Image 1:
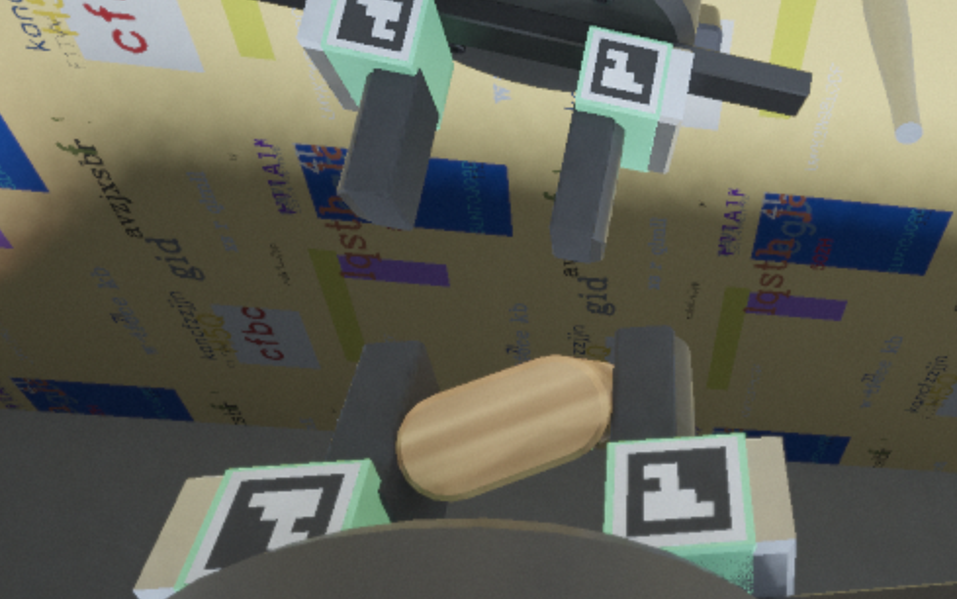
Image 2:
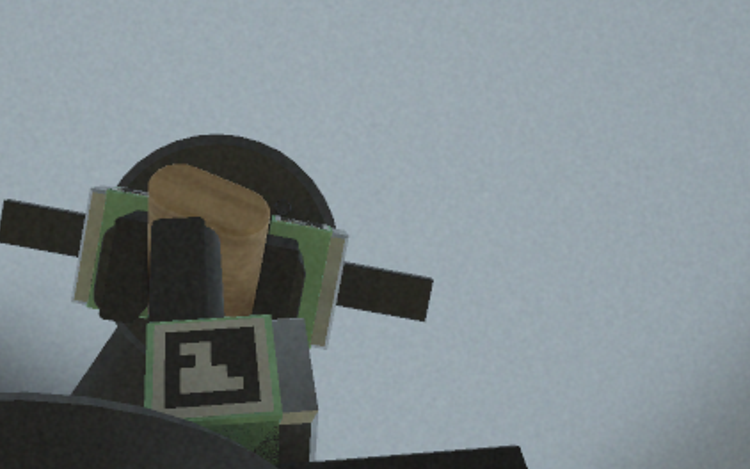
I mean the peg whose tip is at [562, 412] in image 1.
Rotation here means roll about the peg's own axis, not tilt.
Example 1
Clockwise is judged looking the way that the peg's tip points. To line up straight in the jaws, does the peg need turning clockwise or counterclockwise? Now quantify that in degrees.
clockwise, 16°
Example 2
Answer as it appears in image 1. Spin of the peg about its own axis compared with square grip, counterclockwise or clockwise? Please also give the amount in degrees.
counterclockwise, 16°
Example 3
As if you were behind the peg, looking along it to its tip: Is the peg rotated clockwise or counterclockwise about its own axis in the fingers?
counterclockwise
